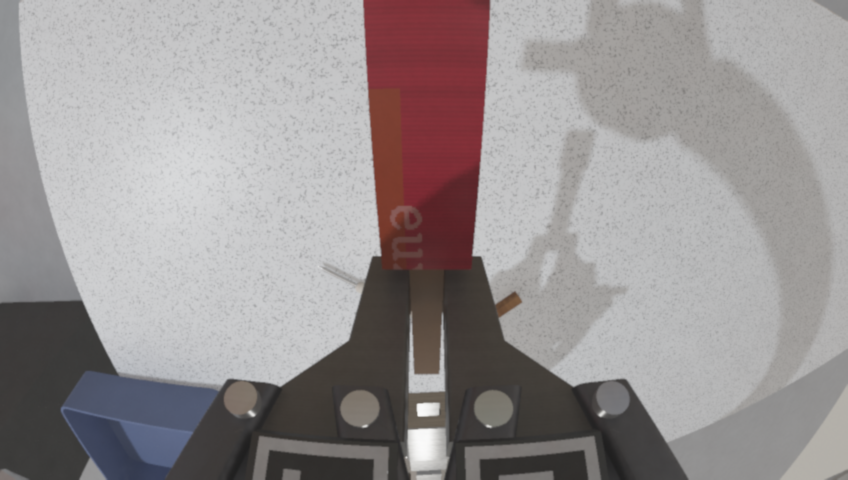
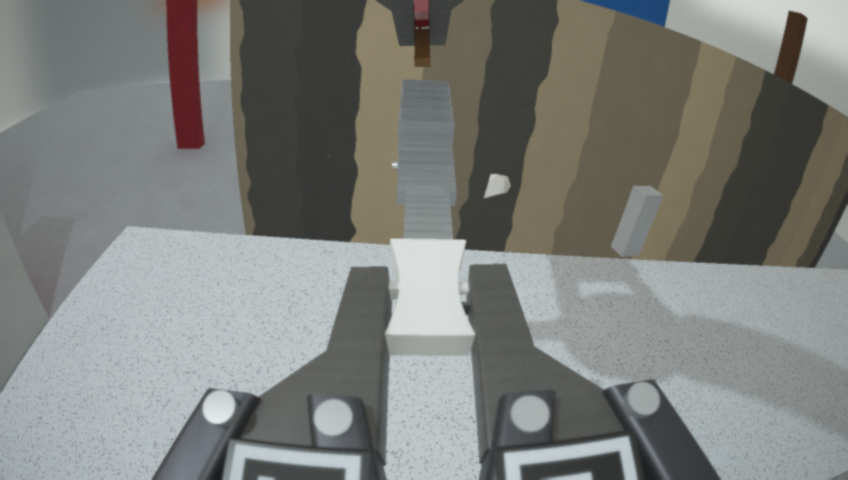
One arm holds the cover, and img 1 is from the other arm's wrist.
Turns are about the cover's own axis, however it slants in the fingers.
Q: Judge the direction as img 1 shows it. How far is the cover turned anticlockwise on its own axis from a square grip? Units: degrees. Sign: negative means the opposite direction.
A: 3
